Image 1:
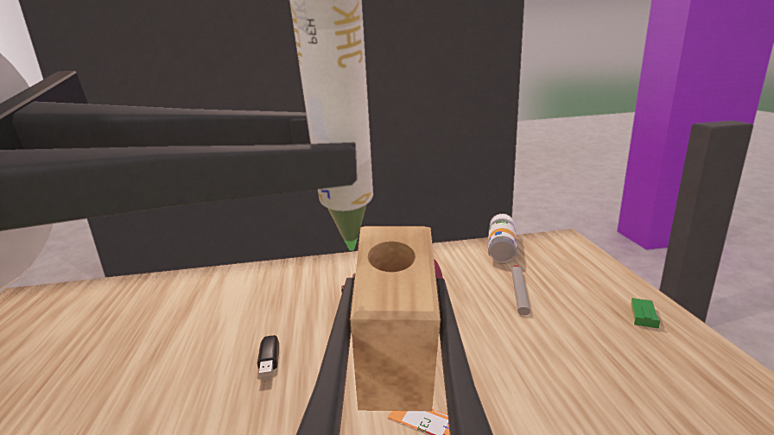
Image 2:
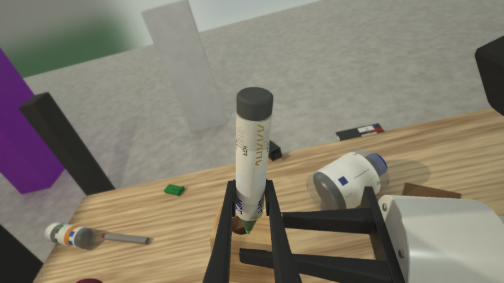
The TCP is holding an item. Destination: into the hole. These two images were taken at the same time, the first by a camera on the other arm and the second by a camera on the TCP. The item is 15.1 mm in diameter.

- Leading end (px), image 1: (351, 249)
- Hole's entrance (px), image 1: (391, 256)
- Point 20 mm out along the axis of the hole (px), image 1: (391, 204)
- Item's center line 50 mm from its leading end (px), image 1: (335, 91)
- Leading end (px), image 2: (248, 233)
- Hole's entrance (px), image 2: (241, 224)
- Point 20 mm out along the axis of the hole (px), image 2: (241, 202)
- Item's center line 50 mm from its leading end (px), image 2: (251, 168)
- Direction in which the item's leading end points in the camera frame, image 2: [-0.04, 0.82, 0.57]
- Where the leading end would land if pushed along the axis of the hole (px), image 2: (248, 241)
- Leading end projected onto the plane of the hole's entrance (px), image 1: (352, 267)

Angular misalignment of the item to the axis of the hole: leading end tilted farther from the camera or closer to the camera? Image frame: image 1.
Farther

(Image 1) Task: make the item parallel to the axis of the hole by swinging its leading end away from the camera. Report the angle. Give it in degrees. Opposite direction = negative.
-2

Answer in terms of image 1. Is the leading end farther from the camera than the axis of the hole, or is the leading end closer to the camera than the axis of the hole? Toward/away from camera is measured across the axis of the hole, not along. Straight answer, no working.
Closer

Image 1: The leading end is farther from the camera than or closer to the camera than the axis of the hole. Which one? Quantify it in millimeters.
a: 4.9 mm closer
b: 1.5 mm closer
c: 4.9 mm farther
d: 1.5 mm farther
a

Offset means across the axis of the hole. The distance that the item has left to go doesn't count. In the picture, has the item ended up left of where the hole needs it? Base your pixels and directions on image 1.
Yes

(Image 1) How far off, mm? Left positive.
12.5 mm
